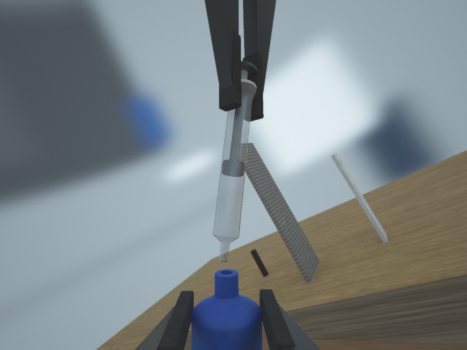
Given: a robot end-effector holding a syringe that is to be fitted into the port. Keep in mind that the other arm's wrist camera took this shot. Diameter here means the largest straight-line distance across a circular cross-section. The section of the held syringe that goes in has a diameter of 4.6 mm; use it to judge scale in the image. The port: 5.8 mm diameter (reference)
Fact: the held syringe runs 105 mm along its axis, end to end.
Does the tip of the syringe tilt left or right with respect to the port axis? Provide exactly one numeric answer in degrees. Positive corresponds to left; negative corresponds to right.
+7

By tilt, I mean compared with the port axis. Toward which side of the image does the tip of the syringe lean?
Left

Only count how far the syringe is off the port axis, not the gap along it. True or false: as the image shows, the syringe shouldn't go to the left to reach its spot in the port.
True

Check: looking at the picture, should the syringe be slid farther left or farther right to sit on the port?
Farther right

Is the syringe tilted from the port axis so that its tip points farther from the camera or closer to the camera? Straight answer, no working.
closer

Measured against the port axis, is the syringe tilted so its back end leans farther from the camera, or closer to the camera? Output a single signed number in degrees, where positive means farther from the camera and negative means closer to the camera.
+8

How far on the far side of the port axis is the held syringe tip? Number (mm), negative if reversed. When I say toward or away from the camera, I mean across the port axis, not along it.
-1.8
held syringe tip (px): (223, 261)
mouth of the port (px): (226, 272)
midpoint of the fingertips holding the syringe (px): (242, 113)
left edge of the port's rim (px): (220, 272)
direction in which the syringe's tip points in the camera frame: [-0.10, 0.97, -0.23]
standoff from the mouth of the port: 5.7 mm
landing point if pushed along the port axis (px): (223, 273)
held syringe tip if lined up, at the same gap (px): (226, 260)
